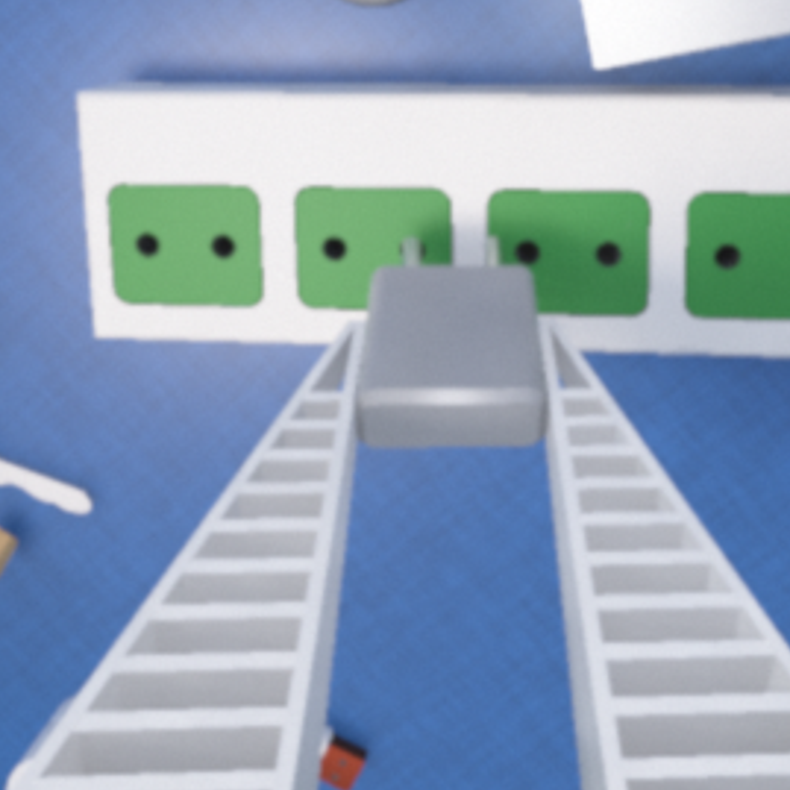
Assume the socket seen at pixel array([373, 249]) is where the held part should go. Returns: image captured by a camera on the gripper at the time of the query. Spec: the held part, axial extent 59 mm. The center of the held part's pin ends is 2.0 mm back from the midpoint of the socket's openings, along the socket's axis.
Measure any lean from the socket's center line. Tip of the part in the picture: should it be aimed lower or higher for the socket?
lower
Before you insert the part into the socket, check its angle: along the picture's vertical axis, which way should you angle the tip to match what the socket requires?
Down
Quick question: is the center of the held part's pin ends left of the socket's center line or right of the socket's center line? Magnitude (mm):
19.4 mm right
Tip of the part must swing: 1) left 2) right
2
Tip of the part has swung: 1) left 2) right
1
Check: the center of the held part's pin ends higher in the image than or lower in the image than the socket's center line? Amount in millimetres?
2.5 mm higher
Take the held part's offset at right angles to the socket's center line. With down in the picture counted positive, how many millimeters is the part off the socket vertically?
-2.5 mm
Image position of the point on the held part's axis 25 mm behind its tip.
[452, 308]
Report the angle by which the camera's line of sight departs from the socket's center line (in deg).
20
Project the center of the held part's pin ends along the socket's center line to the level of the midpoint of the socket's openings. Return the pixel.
[453, 241]
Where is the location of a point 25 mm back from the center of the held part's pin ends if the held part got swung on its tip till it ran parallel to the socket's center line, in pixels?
[436, 275]
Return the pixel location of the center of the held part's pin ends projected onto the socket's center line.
[371, 251]
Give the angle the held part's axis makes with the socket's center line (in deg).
19
